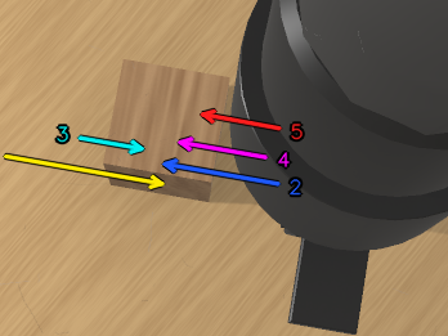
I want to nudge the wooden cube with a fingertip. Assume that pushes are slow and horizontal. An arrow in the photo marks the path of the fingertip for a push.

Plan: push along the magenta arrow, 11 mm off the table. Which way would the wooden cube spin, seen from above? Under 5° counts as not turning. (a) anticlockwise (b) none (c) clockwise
b
